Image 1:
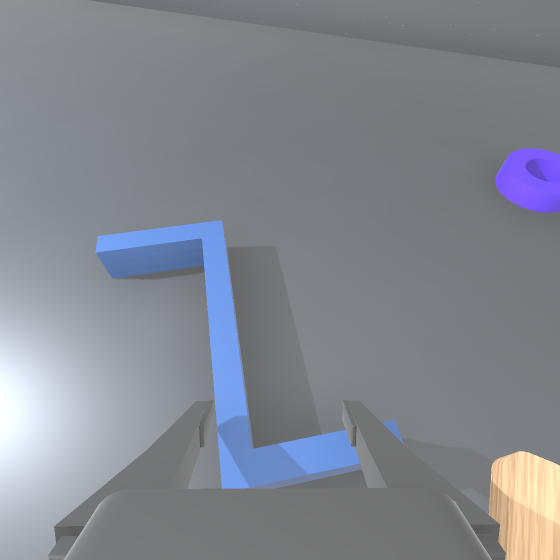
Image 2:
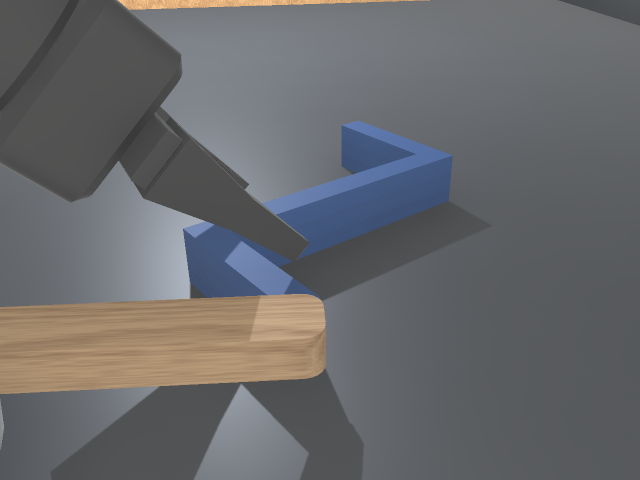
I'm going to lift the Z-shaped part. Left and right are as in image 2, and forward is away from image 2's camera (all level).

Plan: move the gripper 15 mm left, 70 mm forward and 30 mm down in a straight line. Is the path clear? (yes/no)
no
